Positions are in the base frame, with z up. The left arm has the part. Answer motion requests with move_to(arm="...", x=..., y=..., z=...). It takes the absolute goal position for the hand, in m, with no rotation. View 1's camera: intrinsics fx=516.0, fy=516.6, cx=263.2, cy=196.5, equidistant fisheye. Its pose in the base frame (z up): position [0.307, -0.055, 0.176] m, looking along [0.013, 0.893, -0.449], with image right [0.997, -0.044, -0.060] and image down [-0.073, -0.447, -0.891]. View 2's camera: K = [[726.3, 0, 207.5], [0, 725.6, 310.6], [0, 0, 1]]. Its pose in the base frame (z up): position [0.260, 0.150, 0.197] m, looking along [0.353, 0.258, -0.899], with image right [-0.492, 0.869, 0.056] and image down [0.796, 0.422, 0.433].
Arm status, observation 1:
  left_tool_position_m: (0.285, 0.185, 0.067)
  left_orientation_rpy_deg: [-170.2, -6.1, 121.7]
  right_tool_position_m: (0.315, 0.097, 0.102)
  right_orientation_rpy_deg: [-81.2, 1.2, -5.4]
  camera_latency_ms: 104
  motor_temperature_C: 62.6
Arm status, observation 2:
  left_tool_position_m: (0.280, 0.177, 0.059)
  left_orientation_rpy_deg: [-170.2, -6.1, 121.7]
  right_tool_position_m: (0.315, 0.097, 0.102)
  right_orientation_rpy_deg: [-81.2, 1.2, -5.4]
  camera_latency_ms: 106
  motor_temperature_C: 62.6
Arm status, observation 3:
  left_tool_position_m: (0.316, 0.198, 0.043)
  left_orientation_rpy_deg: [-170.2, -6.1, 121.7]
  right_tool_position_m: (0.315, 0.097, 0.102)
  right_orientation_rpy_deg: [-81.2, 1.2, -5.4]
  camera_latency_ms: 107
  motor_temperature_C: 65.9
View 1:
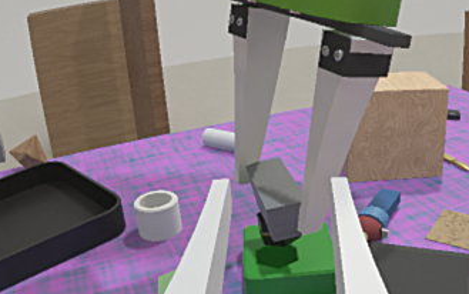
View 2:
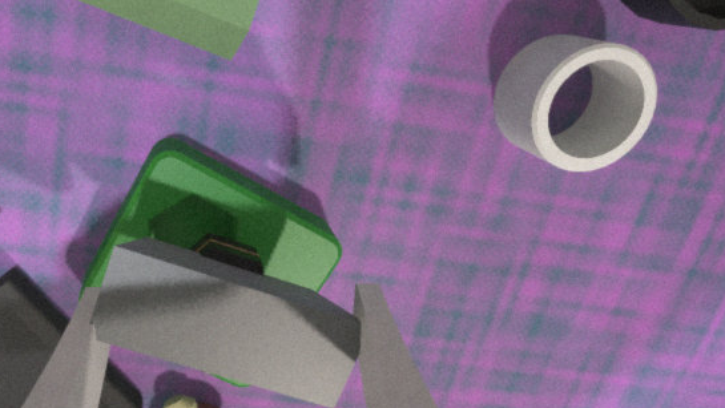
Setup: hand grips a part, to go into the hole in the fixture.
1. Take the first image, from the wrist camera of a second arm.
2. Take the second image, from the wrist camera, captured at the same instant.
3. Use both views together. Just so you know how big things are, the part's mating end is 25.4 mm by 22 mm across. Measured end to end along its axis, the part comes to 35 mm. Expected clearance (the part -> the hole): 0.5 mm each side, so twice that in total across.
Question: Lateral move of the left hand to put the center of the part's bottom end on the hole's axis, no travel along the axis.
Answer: move_to(arm="left", x=0.313, y=0.190, z=0.043)
